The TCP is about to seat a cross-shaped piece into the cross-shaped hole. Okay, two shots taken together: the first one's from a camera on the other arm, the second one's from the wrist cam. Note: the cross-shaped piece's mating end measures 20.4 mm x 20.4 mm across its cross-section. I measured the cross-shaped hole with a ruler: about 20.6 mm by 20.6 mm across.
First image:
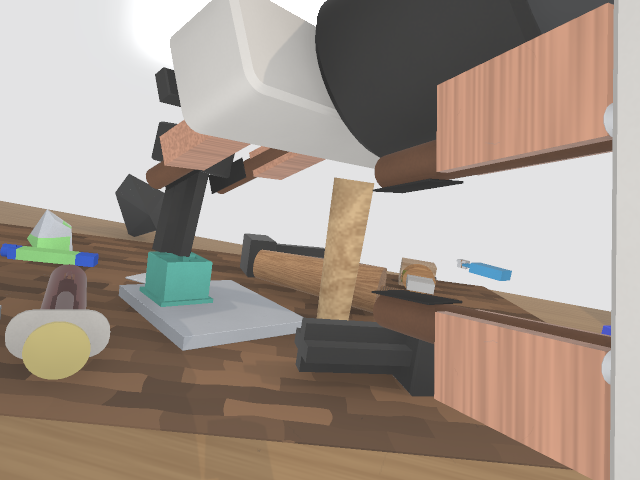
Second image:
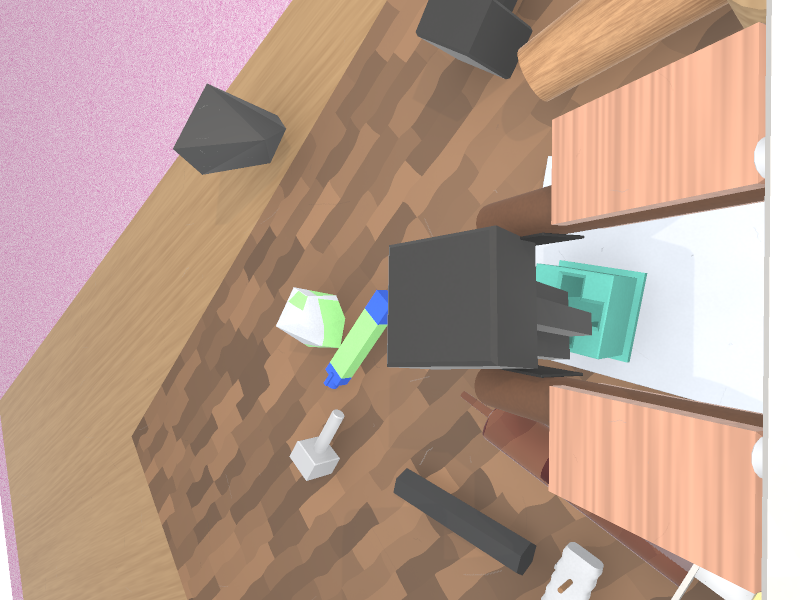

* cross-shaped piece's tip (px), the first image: (171, 251)
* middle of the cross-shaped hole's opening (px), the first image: (180, 256)
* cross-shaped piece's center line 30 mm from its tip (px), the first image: (184, 196)
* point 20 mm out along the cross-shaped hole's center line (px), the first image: (184, 219)
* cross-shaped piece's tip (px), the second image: (558, 325)
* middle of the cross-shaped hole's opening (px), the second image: (565, 309)
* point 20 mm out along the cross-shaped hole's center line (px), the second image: (534, 309)
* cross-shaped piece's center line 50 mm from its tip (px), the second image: (471, 307)
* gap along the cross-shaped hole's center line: 3 mm
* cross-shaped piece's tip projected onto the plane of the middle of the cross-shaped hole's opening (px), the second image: (562, 325)
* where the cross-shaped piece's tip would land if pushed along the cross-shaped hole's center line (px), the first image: (171, 256)
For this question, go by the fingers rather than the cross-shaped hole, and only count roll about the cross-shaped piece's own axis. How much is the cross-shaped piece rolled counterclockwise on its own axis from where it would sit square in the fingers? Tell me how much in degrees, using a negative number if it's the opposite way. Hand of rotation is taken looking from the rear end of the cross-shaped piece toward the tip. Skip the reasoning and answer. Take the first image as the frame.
5
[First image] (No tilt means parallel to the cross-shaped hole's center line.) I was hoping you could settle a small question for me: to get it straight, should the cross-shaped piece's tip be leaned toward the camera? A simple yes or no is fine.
No
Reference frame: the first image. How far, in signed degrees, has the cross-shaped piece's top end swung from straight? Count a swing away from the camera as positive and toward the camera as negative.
+2°
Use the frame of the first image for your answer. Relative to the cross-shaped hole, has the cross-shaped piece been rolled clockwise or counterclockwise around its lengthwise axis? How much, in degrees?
counterclockwise, 16°
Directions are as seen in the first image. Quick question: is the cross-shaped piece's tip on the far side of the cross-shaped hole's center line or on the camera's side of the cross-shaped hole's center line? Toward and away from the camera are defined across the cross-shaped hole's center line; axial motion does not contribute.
camera's side
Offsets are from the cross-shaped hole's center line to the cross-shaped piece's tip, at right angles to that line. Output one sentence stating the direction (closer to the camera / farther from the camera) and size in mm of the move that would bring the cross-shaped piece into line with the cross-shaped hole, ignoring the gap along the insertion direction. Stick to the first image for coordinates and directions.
Move it 2 mm farther from the camera.
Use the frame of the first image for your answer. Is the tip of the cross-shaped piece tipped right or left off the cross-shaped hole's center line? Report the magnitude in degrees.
left, 7°
